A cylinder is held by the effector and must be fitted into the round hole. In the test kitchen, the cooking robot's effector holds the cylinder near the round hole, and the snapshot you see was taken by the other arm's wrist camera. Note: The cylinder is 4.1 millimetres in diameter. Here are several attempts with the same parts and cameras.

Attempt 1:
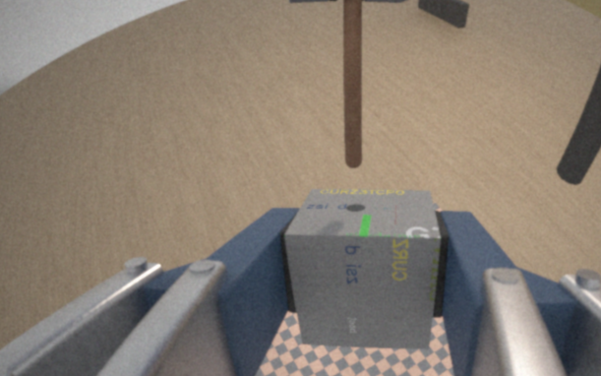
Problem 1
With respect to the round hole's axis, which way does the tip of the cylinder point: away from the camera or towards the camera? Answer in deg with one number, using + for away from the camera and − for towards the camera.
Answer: 0
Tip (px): [353, 167]
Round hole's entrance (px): [355, 207]

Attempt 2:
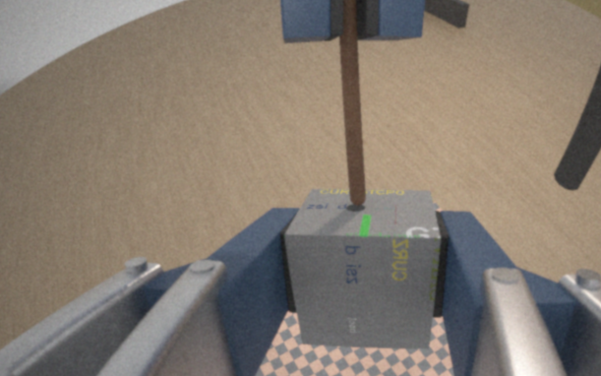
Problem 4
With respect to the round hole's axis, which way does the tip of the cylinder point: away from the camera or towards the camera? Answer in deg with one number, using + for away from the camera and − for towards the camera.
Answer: -1
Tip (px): [358, 204]
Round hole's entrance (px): [355, 207]

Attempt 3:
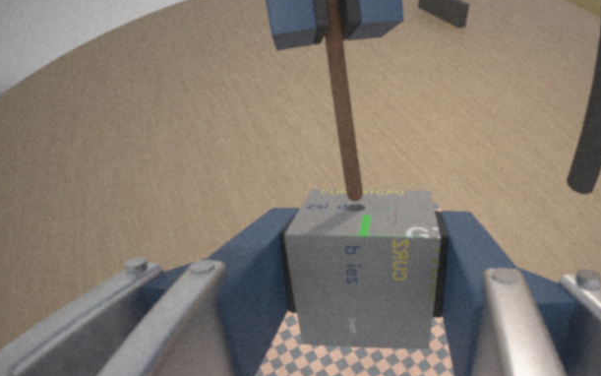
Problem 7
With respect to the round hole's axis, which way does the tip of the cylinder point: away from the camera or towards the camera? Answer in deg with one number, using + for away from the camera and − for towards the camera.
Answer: -6
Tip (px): [356, 200]
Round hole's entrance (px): [355, 207]

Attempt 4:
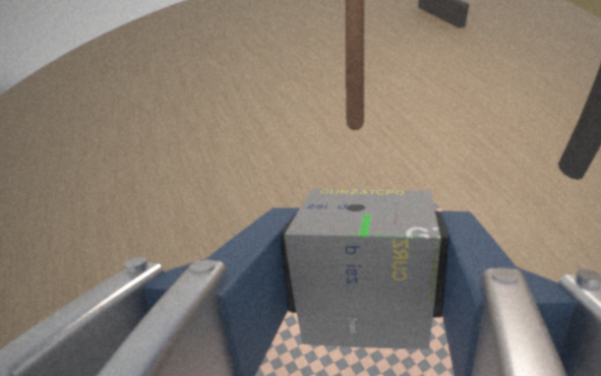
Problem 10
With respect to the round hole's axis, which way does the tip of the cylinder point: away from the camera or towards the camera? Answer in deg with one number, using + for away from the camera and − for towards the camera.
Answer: 0
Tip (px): [355, 130]
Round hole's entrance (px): [355, 207]
